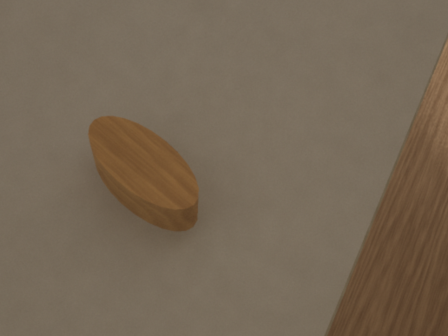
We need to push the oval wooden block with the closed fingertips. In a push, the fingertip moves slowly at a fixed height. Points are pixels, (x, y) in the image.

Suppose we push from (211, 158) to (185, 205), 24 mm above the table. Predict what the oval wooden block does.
It slides, and turns clockwise by about 25° (seen from above).
